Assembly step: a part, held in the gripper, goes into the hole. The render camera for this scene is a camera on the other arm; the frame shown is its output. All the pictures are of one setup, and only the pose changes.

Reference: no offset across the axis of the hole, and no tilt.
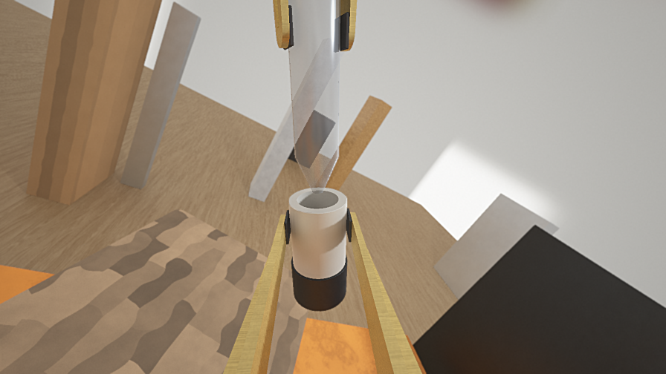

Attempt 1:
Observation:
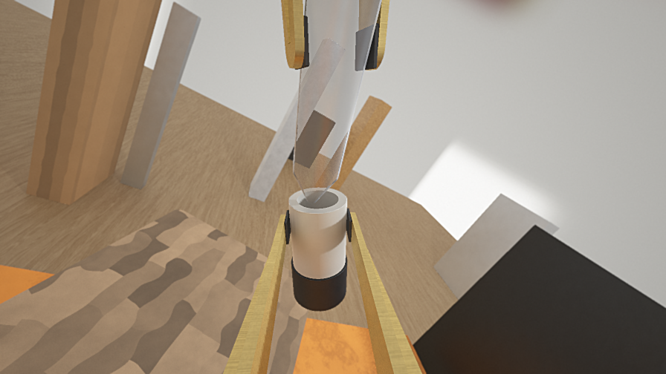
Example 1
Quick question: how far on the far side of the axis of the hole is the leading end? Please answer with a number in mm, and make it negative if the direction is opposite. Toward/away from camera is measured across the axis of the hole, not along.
-3.5

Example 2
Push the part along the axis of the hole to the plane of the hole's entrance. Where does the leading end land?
(311, 201)

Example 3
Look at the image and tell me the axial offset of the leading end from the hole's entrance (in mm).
1.4 mm

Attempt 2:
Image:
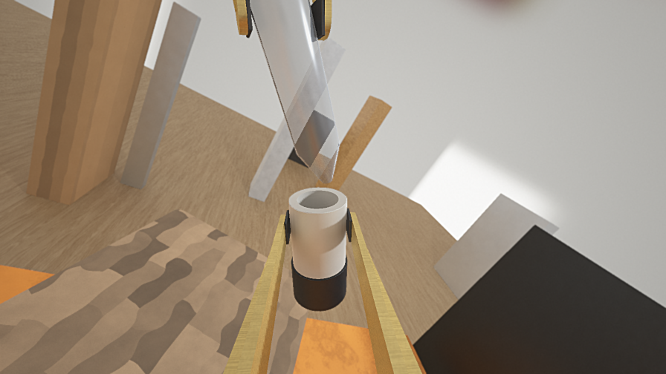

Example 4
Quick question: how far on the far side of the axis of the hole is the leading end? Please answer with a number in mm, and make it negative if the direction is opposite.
1.8

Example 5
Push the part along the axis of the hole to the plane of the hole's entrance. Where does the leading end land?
(327, 197)

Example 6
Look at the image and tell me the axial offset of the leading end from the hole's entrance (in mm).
11.8 mm

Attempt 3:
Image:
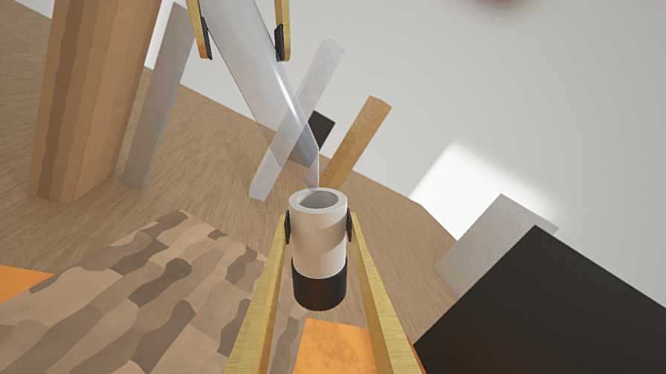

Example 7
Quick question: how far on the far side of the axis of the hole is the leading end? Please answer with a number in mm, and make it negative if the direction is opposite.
3.8

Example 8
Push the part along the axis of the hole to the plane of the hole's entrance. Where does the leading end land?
(314, 196)

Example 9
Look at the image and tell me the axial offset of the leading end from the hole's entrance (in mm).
5.7 mm

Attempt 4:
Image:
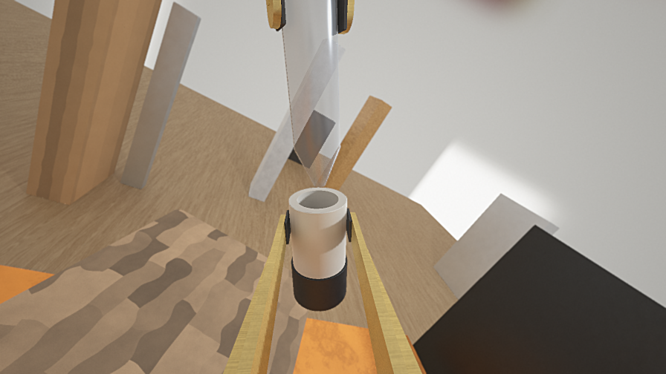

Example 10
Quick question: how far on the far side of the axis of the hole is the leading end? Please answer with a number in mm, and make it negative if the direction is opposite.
-5.8

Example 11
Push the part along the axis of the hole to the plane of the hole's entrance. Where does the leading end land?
(319, 202)

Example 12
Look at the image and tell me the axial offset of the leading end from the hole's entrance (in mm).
12.0 mm

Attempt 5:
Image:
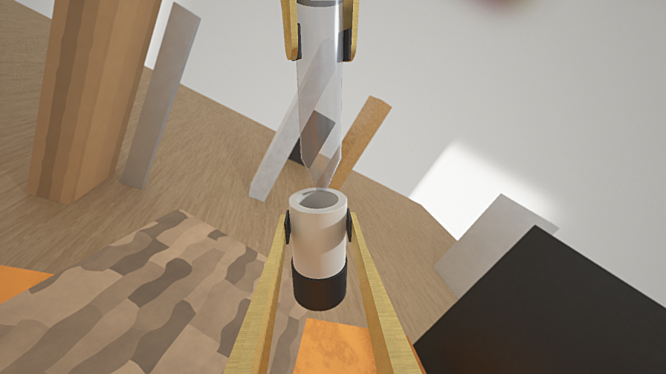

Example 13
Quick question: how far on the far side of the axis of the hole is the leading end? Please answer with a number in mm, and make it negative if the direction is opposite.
11.7

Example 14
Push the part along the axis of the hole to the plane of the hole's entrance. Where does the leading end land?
(321, 191)

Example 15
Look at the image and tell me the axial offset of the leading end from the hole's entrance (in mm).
1.0 mm

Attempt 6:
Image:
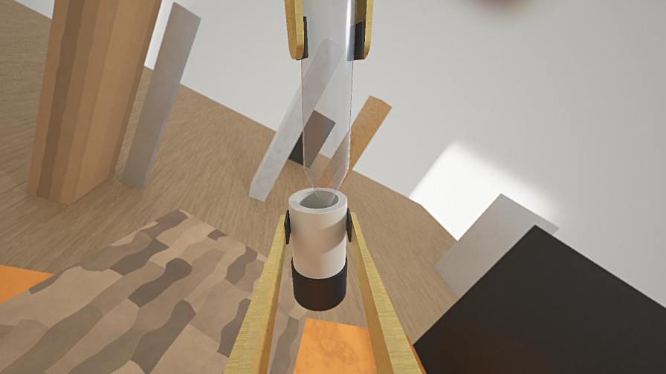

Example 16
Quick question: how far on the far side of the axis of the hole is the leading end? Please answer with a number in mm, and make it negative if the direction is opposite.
-7.1

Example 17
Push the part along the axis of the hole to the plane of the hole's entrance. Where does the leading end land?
(325, 203)

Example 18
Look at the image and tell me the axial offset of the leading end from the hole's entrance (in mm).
0.2 mm

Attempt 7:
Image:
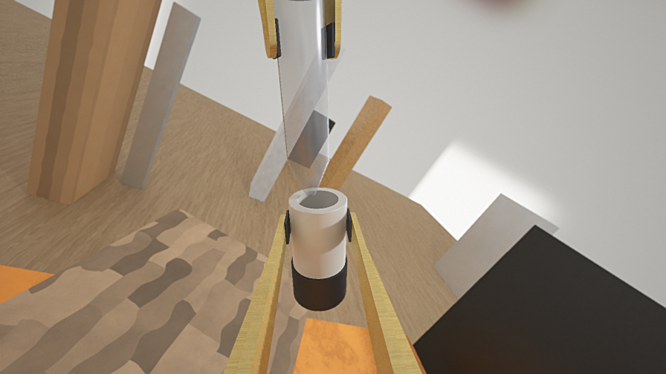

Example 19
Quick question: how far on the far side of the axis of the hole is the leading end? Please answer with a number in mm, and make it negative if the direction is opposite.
4.3

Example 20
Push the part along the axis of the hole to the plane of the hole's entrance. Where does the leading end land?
(310, 196)

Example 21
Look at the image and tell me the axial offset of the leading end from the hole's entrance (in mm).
1.5 mm
